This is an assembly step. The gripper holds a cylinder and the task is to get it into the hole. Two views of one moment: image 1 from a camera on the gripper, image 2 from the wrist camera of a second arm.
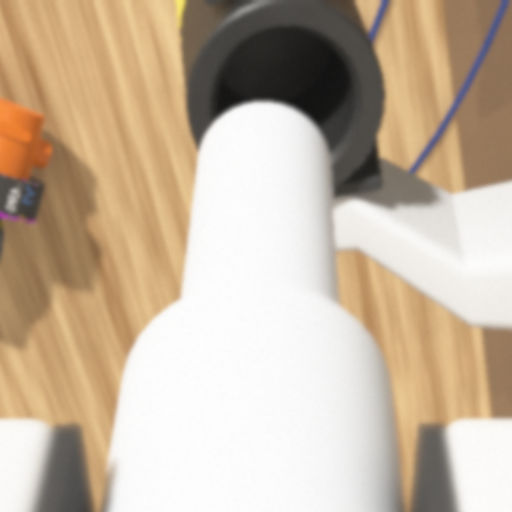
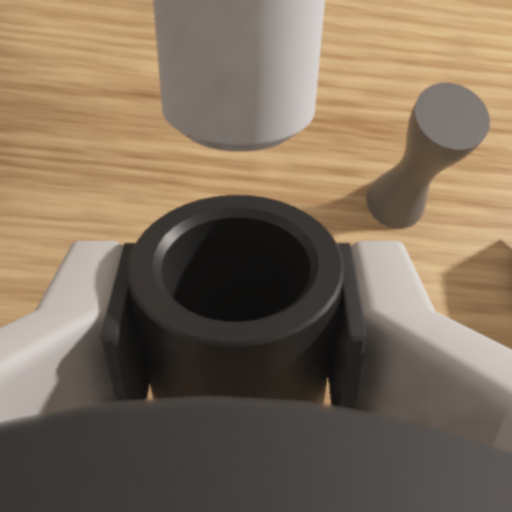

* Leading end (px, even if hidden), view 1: [264, 163]
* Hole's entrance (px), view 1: [286, 106]
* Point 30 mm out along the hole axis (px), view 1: [309, 199]
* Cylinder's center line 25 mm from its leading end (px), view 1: [262, 254]
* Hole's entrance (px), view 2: [235, 260]
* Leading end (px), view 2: [238, 123]
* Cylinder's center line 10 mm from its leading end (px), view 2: [238, 36]
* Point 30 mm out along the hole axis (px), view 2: [229, 42]
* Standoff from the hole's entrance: 18 mm
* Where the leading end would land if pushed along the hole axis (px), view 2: [240, 237]
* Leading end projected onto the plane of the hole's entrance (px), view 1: [254, 110]
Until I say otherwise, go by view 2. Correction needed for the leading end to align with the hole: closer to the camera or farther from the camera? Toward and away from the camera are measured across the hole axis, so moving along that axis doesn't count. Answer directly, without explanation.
Closer
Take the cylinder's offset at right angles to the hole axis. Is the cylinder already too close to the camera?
No
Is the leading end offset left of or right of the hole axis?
Right
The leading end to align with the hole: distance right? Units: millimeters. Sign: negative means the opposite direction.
-1
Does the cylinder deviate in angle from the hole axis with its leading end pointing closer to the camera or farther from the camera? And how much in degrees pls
5° closer
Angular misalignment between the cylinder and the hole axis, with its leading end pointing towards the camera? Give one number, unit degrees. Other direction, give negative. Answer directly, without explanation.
5
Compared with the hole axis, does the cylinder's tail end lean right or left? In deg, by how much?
1° right
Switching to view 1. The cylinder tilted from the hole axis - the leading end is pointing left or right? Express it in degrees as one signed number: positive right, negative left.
5
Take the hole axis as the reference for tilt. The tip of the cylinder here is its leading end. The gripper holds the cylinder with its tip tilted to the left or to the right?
The tip is tilted to the right.
